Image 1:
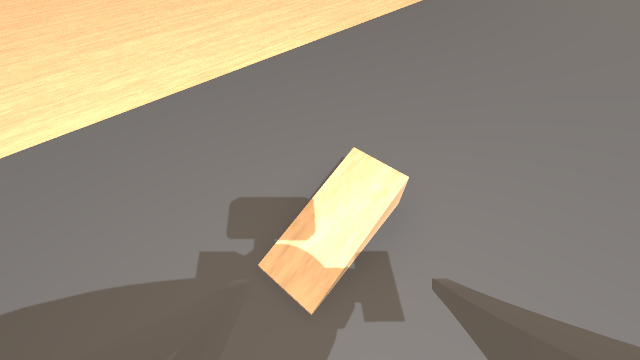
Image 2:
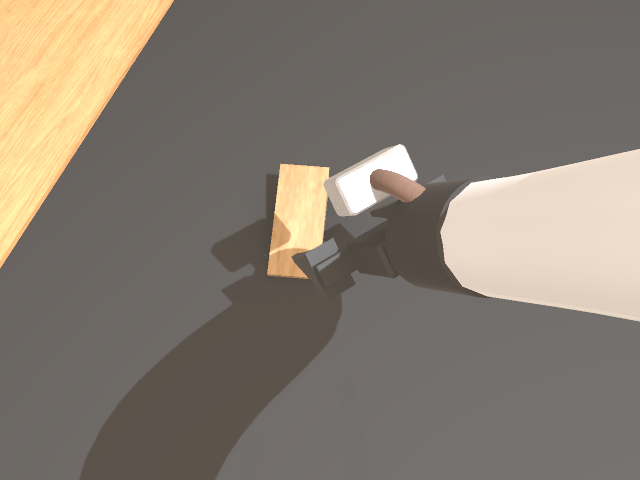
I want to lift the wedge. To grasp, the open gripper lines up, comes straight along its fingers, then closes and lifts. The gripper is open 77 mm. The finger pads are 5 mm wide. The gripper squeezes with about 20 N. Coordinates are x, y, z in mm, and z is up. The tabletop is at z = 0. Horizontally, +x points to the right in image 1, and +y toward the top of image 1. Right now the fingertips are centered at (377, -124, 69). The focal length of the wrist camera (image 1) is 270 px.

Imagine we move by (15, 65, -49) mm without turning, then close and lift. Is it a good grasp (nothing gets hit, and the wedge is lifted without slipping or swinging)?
No

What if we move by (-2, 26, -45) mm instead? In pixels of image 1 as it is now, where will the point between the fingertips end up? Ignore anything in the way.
(331, 265)
